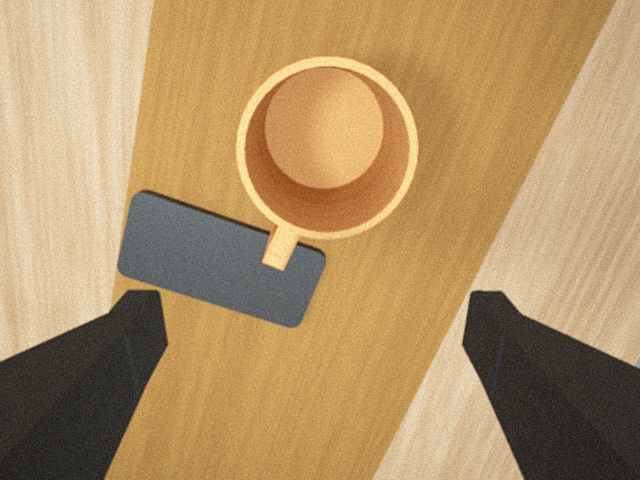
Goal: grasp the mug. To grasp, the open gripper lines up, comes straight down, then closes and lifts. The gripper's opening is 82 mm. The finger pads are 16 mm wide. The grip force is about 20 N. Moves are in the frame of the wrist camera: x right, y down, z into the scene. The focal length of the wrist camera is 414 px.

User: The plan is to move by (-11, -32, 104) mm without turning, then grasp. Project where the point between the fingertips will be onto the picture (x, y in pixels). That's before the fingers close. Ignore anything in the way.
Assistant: (295, 219)

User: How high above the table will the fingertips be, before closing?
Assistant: 65 mm

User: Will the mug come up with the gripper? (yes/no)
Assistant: no

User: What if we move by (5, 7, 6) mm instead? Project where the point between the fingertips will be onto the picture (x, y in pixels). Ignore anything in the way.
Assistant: (332, 339)

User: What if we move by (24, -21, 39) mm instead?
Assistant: (382, 242)

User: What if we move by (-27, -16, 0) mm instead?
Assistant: (218, 261)

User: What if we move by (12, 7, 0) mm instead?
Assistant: (360, 344)

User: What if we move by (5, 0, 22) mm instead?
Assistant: (332, 305)

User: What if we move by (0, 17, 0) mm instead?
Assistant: (315, 380)

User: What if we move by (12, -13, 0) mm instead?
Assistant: (359, 269)

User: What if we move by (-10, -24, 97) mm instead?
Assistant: (298, 235)
